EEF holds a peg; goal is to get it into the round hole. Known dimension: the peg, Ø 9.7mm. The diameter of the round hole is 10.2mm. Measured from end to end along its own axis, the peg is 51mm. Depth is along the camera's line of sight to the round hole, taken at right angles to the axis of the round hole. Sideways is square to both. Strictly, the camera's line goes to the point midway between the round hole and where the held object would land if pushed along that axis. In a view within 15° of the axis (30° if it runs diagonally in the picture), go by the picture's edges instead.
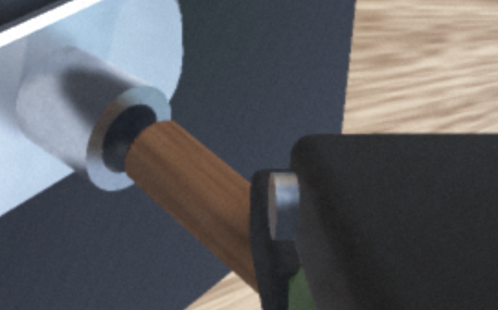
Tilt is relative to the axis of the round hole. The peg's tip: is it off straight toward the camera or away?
Toward, by 6.0°.
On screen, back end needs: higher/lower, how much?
Higher, 8.6°
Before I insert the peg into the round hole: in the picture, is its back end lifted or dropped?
Dropped
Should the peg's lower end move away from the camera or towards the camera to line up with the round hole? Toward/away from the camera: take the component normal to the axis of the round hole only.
towards
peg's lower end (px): (149, 147)
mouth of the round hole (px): (130, 139)
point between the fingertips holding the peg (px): (356, 302)
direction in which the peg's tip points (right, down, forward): [-0.68, -0.56, 0.48]
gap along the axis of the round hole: 0.20 cm
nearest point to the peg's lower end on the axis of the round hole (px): (140, 144)
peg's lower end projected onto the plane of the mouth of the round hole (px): (139, 141)
